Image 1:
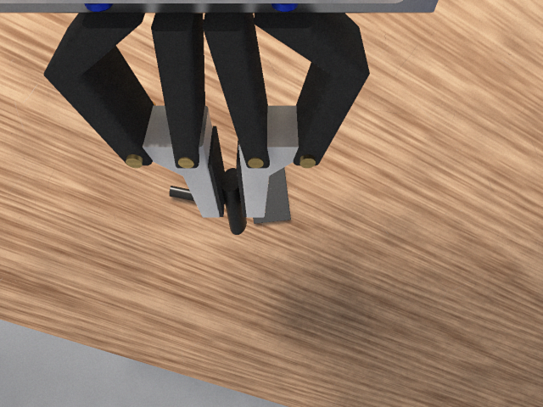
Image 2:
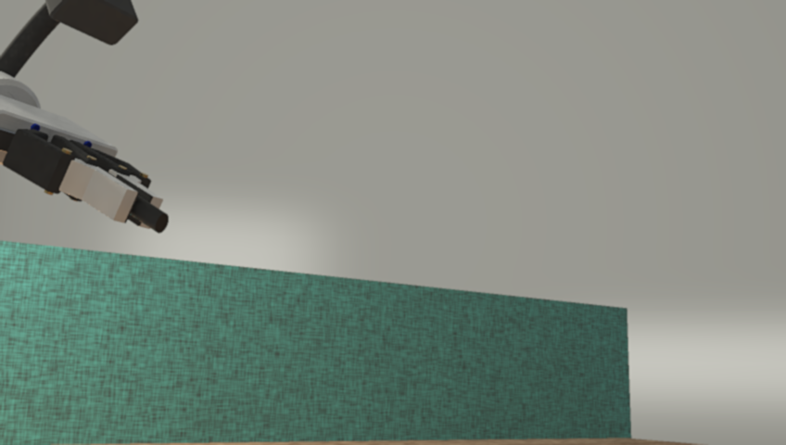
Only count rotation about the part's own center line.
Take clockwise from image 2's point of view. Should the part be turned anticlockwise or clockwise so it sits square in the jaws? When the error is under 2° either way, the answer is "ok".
Clockwise

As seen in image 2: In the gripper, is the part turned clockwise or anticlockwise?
Anticlockwise

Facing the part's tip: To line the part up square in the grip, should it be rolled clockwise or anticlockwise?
Clockwise

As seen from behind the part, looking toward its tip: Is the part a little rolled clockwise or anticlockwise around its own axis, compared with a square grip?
Clockwise
